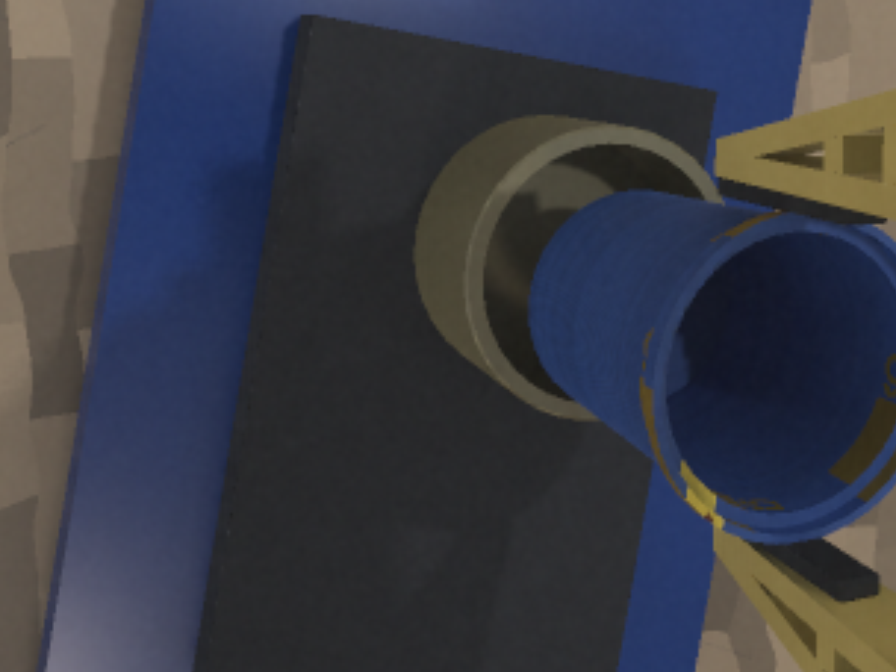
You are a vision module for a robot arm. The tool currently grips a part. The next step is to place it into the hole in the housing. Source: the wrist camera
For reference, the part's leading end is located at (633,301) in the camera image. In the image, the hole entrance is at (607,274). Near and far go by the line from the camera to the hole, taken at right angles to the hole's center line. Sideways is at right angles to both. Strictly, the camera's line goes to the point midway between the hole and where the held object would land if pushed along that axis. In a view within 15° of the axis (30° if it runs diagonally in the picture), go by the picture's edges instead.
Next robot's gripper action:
Move the part 1.9 mm toward the top of the picture and 4.4 mm to the near side. Then push it straight in.
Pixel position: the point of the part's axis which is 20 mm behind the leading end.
(708,335)
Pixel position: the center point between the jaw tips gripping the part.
(732,345)
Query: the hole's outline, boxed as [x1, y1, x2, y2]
[483, 143, 722, 403]
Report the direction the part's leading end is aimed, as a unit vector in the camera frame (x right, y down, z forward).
[-0.37, -0.09, 0.92]
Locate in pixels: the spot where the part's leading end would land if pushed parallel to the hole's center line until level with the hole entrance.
(629,299)
